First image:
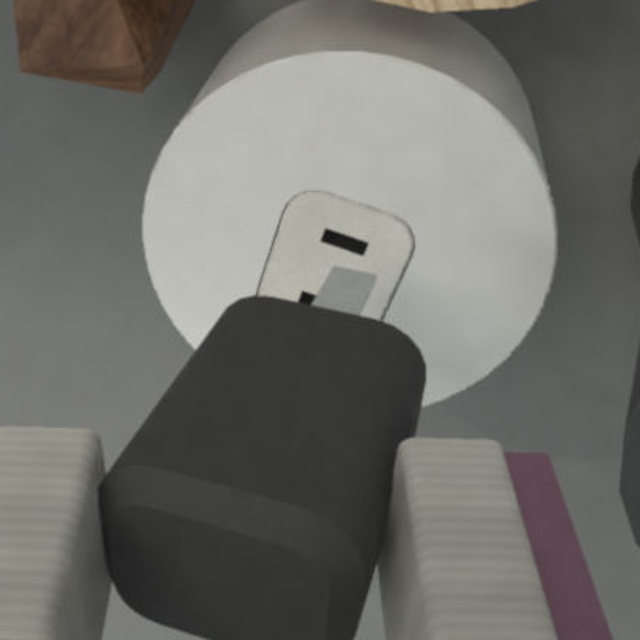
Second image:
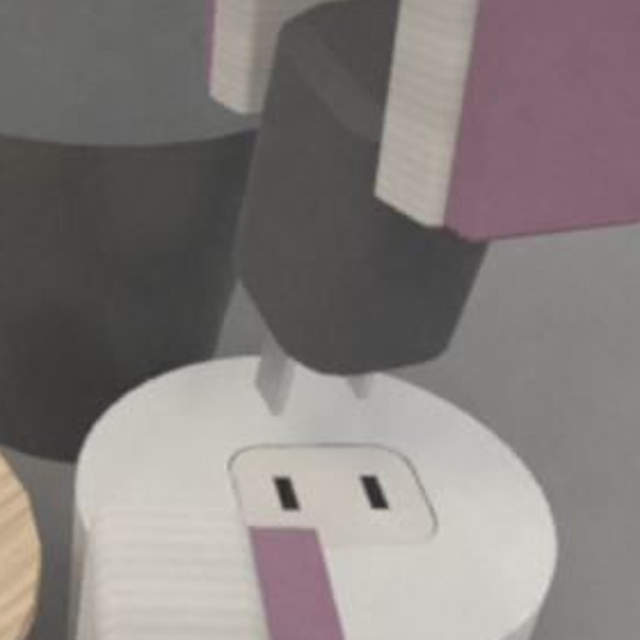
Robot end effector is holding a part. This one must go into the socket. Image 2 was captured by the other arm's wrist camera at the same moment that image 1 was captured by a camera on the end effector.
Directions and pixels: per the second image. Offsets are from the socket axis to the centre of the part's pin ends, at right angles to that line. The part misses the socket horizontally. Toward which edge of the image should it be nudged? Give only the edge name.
right

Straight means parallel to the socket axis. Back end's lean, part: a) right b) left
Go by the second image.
a

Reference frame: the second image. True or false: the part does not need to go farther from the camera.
True

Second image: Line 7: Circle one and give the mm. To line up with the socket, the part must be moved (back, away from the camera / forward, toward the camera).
Forward, toward the camera, 1.2 mm

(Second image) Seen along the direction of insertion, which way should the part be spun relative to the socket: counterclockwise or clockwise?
It should be spun clockwise.

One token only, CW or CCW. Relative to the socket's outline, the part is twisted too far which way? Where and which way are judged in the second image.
CCW

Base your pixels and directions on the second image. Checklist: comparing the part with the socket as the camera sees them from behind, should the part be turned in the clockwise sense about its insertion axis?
Yes

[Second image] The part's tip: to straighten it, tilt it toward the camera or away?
Toward, by 9°.

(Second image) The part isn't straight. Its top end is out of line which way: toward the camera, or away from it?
toward
